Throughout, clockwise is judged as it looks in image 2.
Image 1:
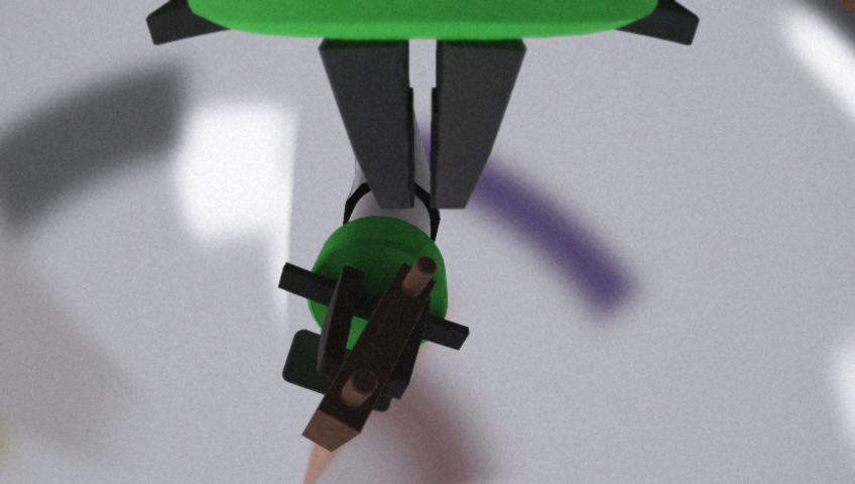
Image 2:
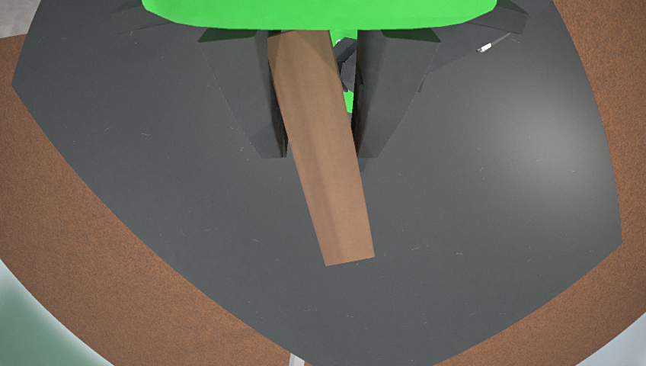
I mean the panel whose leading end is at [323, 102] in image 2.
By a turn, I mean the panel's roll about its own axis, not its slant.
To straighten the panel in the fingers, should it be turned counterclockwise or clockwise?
clockwise
